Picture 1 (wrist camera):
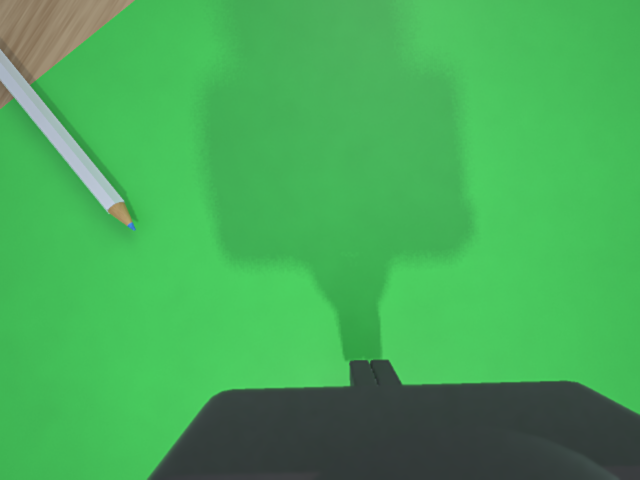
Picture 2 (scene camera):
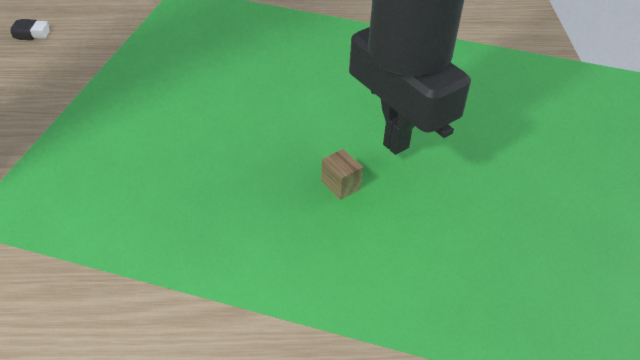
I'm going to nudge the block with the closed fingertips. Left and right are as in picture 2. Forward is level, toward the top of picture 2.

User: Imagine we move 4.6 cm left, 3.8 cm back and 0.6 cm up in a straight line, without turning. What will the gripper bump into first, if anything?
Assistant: The block
